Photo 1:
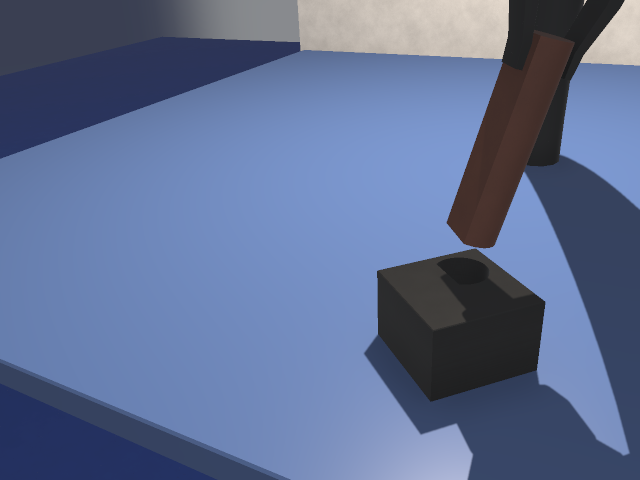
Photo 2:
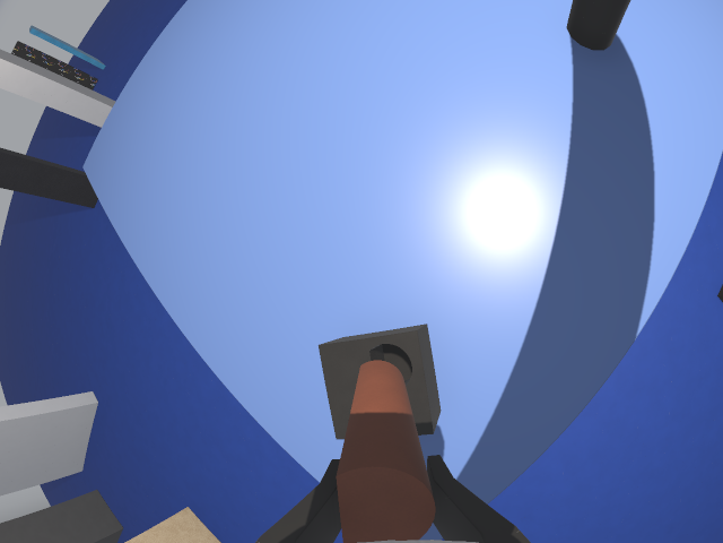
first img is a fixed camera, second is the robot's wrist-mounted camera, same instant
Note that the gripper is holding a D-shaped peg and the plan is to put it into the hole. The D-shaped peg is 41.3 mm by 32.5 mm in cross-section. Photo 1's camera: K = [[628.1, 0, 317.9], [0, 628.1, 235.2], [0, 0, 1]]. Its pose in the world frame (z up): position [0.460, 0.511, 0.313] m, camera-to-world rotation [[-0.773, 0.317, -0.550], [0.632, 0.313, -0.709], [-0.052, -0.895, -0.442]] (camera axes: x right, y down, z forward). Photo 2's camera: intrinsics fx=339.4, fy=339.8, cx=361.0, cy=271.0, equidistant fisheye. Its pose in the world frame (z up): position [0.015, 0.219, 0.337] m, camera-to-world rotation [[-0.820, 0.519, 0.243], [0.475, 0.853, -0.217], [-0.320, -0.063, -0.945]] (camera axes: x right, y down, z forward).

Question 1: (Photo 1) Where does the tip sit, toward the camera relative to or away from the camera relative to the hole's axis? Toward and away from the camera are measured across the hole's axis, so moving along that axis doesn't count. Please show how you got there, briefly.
Photo 1: tip at (468, 234), hole at (461, 270)
Photo 2: tip at (377, 386), hole at (387, 368)
Let g be the gap along the axis, d the offset away from photo 1's camera, and s the offset to the right in photo 1
s ≈ 3.8 mm
In photo 1 it looks 27.4 mm out along the axis: 0.87 g + 0.49 d = 27.4
In photo 2 it looks 14.2 mm out along the axis: 0.33 g - 0.85 d - 0.4 s = 14.2
Solving: g = 34.4 mm, d = -5.1 mm
Final answer: Toward
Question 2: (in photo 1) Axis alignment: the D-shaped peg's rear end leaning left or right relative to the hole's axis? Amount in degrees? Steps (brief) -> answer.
Tip at (468, 234)
50 mm back along its center line: (491, 174)
If it were straight, that would be at (472, 172)
The difference has a component of 19.0 px right
At about 1.43 px/mm, that's 19.0 / 1.43 = 13.3 mm
Its rear end leans asin(13.3 / 50) = 15° that way, so its tip points left
Final answer: 15° right
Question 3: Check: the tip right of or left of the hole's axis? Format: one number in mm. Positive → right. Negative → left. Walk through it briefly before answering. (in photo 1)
Tip at (468, 234), hole at (461, 270)
Gap along the axis ≈ 34.4 mm
Pushed straight in, it lands at (466, 274)
Its miss has a component of 4.9 px right
Scale that way ≈ 1.31 px/mm
Offset = 4.9 / 1.31 = 3.7 mm
Final answer: 3.7
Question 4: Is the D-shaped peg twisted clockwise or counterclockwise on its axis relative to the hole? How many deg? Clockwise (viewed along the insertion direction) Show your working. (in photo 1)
Across its tip, its midline runs from (449, 232) to (487, 237)
Matched to the hole, that would run from (450, 233) to (485, 235)
So it's rolled about 8° clockwise
Final answer: 8° clockwise
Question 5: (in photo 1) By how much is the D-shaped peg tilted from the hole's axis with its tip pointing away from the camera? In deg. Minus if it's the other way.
-4
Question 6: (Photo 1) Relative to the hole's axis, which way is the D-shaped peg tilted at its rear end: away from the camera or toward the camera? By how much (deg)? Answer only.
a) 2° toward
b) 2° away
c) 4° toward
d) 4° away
d
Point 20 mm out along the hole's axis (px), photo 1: (462, 248)
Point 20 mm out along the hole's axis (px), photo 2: (380, 374)
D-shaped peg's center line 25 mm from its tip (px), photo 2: (377, 397)
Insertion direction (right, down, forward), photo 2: [0.32, 0.06, 0.95]
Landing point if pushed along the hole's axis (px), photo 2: (388, 376)
